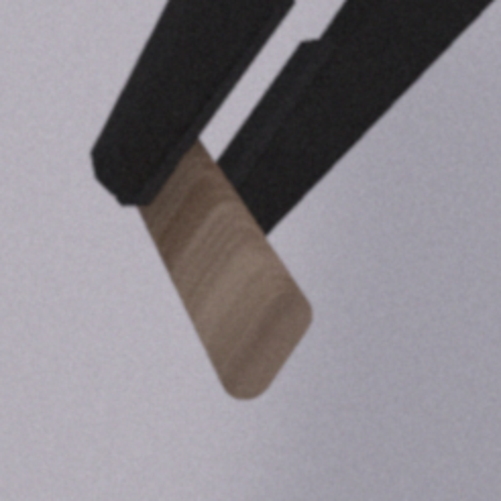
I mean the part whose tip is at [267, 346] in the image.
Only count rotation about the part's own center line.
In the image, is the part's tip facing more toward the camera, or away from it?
Toward

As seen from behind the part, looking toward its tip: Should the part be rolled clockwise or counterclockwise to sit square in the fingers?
Counterclockwise

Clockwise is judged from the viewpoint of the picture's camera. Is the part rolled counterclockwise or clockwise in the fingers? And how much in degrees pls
Counterclockwise, 14°
